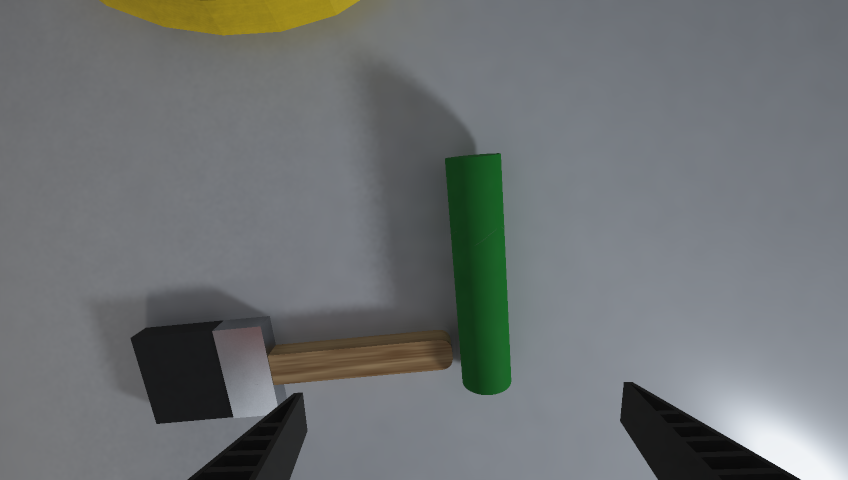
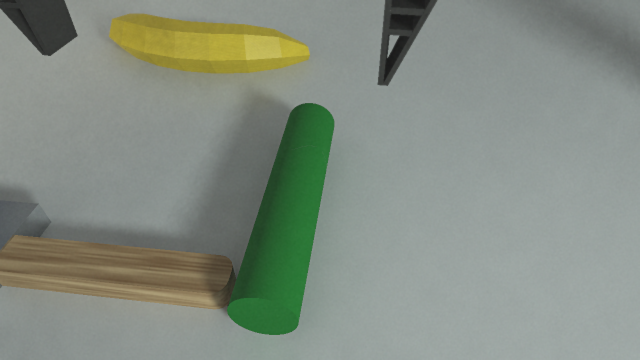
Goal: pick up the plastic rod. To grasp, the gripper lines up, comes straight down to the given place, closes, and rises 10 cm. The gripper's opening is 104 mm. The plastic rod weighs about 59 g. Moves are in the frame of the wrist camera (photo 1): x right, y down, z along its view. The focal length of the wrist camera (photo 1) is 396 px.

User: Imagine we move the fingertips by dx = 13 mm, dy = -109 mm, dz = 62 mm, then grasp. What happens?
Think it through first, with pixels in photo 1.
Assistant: Open fingertips: (370, 133) and (585, 125)
Their height above the table: 6 mm
Way in: clear.
Between the pads: nothing. They close 4 mm to the side of it.
Answer: The fingers miss it, and close on air.

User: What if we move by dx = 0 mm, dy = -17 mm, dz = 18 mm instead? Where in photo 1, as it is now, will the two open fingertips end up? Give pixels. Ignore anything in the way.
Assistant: (319, 344) and (597, 335)

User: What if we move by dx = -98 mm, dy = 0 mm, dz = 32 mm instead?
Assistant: (89, 378) and (342, 370)

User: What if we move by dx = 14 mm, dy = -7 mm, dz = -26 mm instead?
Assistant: (328, 426) and (722, 414)

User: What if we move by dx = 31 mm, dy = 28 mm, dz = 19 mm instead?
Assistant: (403, 463) and (679, 454)

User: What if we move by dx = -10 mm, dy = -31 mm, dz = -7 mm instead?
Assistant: (266, 321) and (601, 310)

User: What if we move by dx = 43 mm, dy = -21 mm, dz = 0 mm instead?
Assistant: (436, 348) and (754, 337)

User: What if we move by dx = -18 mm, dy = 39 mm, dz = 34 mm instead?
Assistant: (285, 469) and (536, 462)

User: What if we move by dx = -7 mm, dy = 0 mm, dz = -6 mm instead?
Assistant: (277, 420) and (609, 410)
